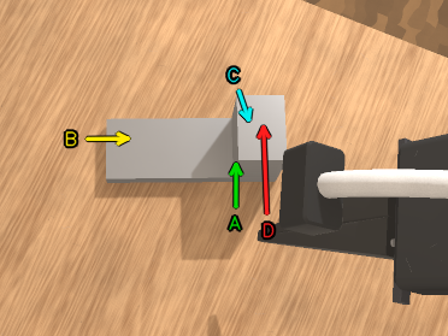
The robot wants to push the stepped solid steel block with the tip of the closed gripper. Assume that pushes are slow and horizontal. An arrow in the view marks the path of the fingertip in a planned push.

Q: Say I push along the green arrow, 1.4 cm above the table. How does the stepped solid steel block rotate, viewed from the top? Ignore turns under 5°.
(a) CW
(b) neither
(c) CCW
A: c
